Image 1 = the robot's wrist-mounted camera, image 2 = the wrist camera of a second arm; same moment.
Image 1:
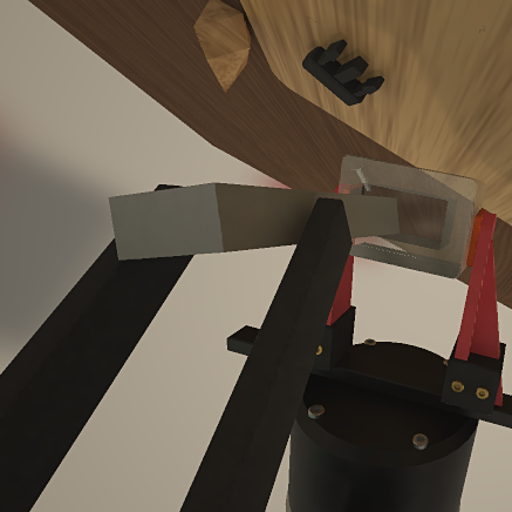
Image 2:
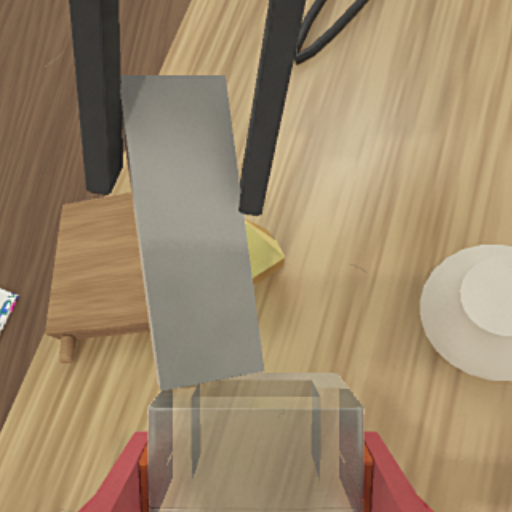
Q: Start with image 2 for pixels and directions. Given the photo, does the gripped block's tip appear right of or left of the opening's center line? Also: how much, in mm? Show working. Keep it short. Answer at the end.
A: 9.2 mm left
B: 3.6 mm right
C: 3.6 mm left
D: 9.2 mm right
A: Tip at (209, 376), opening at (255, 387)
Gap along the axis ≈ 2.8 mm
Pushed straight in, it lands at (210, 390)
Its miss has a component of 46.0 px left
Scale that way ≈ 5.01 px/mm
Offset = 46.0 / 5.01 = 9.2 mm
Answer: A
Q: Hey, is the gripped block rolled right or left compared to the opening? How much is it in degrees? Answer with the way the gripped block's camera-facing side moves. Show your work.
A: Across its tip, its midline runs from (159, 386) to (257, 367)
Matched to the opening, that would run from (160, 383) to (259, 370)
So it's rolled about 17° right
Answer: right, 17 degrees
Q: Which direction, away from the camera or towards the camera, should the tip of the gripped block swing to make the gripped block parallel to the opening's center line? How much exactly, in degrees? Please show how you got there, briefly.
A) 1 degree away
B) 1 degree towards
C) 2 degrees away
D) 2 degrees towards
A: If it were straight, the gripped block would be seen about 77° from end-on
It's seen about 79° from end-on
Its tail end leans 79 - 77 = 2° away from the camera, so its tip points towards the camera
Answer: C
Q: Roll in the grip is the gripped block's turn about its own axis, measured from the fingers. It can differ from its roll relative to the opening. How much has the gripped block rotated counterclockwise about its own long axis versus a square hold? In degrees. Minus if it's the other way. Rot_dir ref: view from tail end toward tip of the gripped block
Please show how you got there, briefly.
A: Across its tip, its midline runs from (159, 386) to (257, 367)
Square in the fingers, that would run from (159, 384) to (259, 369)
So it's rolled about 10° counterclockwise
Answer: 10
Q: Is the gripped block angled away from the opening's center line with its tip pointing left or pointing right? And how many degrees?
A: right, 7 degrees
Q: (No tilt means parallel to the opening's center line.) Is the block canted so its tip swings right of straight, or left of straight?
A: Right
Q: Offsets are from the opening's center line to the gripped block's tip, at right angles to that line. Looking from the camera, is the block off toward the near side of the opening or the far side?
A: Near side
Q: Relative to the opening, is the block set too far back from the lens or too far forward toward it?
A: Too far forward toward the lens, 1.8 mm.
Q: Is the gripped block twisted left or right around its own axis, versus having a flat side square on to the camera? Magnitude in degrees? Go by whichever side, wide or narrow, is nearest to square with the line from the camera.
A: right, 9 degrees
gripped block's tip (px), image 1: (364, 218)
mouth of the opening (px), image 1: (400, 216)
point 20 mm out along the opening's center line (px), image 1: (375, 221)
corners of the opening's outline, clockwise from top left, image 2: (200, 379), (311, 379), (320, 397), (191, 397)
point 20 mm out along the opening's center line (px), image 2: (255, 288)
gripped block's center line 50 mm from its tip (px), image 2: (175, 123)
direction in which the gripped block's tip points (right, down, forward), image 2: [0.13, 0.99, 0.02]
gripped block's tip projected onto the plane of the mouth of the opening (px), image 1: (368, 218)
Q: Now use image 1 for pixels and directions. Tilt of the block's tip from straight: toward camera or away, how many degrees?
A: Toward, 7°
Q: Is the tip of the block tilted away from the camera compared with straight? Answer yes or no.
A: no
